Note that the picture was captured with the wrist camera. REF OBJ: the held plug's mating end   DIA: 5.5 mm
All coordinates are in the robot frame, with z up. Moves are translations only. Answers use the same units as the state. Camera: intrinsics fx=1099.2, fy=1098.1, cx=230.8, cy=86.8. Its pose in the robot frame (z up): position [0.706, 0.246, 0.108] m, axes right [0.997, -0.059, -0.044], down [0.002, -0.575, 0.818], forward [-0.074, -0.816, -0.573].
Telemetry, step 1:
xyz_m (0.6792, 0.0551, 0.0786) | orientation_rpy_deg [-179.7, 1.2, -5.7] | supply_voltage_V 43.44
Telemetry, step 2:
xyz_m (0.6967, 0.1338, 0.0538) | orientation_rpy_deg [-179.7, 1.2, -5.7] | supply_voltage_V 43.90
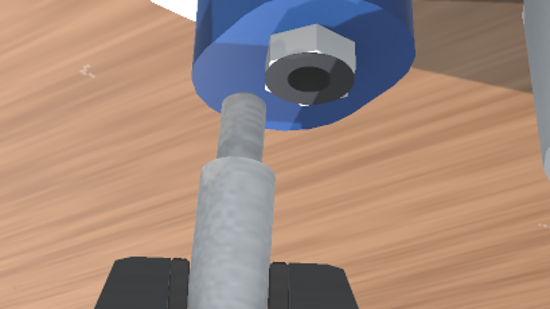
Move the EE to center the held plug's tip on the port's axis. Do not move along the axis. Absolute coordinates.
(0.7047, 0.1305, 0.0538)

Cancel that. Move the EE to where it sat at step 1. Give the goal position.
(0.6792, 0.0551, 0.0786)
